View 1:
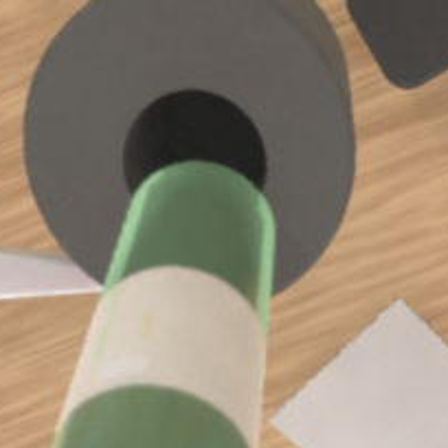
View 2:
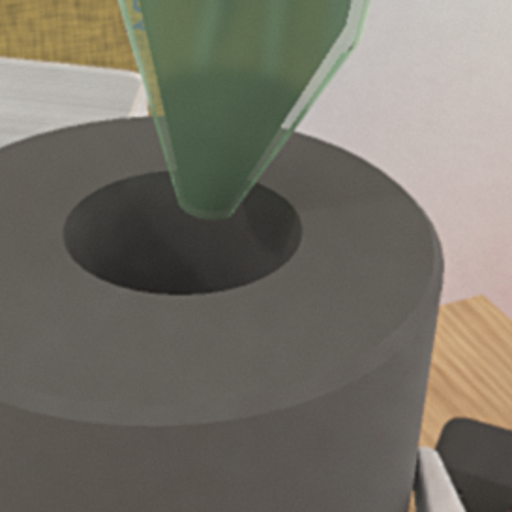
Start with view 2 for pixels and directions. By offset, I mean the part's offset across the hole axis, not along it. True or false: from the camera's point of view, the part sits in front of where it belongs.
False

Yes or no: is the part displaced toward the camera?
No

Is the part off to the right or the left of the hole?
It's off to the right.

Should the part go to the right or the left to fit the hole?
It should go to the left.

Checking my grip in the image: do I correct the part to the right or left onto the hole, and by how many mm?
Left, 3 mm

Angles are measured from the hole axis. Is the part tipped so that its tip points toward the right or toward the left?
Its tip points toward the left.
